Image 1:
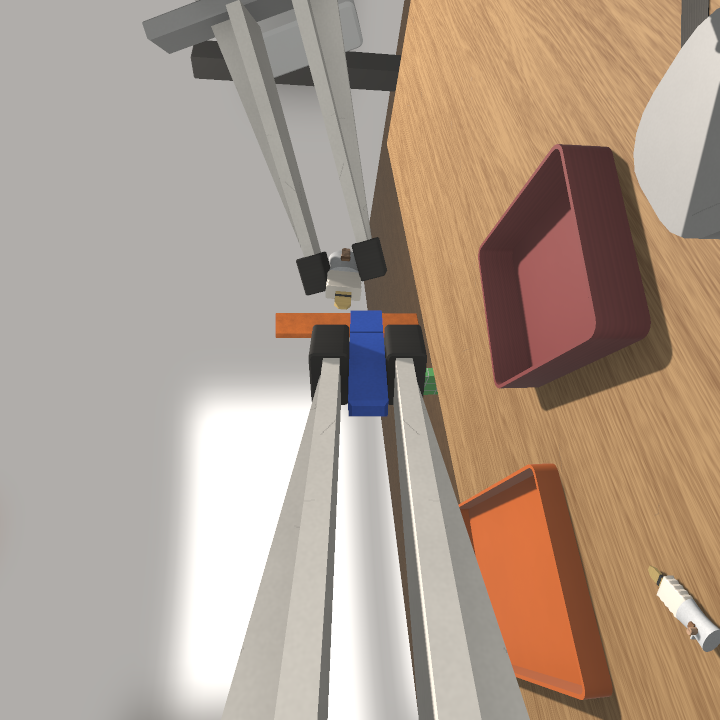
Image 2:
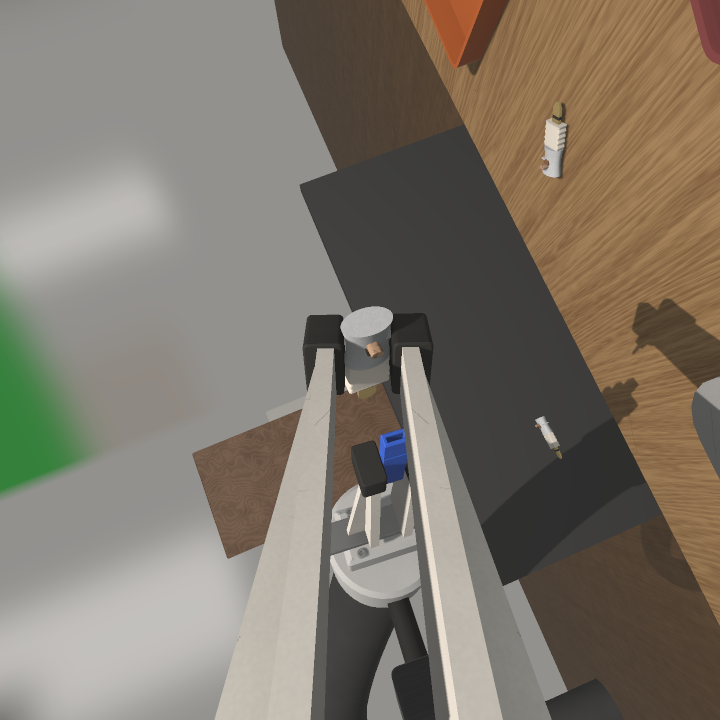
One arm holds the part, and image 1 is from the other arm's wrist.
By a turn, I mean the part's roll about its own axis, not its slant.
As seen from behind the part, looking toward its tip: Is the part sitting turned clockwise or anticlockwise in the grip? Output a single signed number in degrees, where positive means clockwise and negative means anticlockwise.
-22
